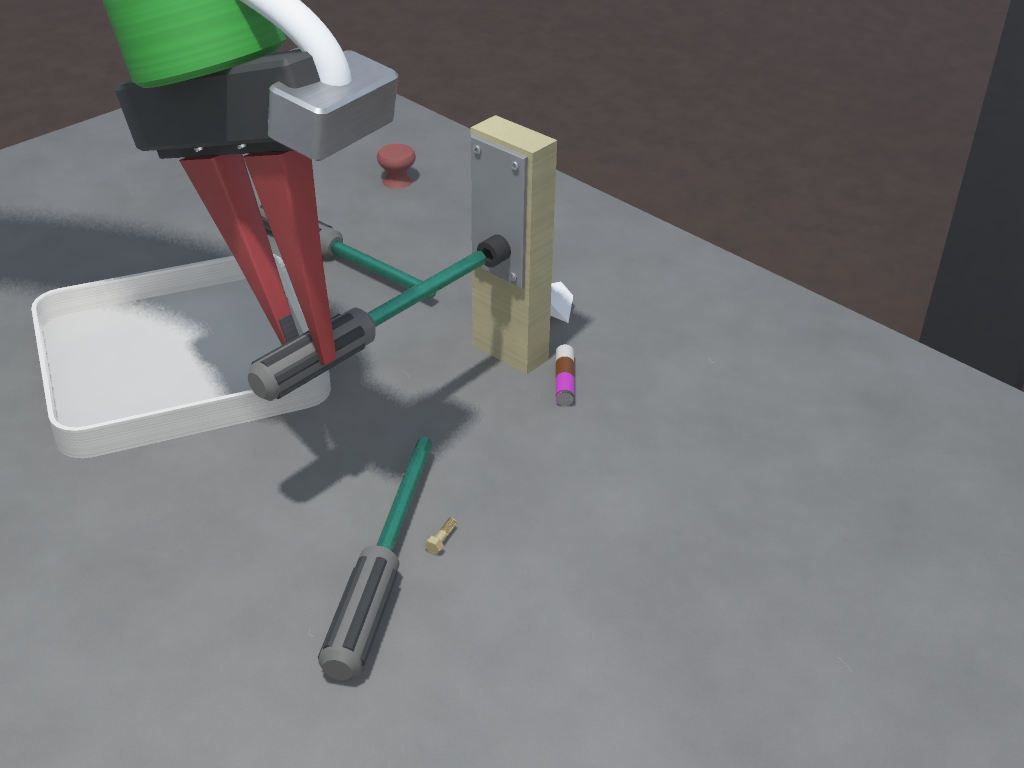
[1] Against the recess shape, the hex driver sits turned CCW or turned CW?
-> CCW
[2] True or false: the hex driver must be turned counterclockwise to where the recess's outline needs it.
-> False
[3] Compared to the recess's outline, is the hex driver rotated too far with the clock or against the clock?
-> against
